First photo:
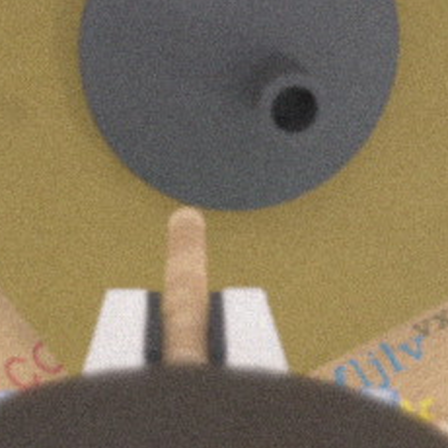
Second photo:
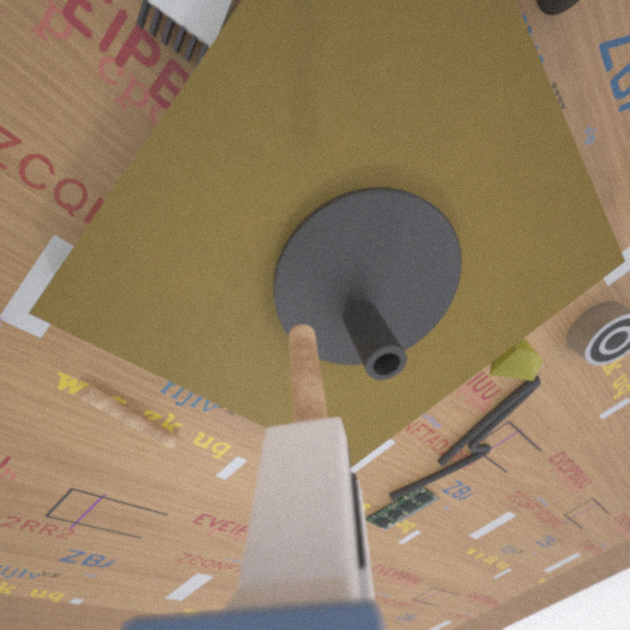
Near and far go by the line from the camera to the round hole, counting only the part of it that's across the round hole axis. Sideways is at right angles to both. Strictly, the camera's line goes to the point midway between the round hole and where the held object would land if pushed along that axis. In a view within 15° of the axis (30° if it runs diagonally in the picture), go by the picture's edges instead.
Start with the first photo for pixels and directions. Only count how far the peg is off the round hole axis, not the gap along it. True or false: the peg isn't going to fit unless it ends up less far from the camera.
True
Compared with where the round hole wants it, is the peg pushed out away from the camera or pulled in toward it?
Pushed out
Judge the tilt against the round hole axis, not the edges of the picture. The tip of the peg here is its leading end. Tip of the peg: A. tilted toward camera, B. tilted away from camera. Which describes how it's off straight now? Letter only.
A
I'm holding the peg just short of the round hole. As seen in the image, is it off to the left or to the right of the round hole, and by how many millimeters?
To the left, 26.9 mm
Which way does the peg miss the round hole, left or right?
left
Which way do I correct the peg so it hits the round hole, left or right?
right
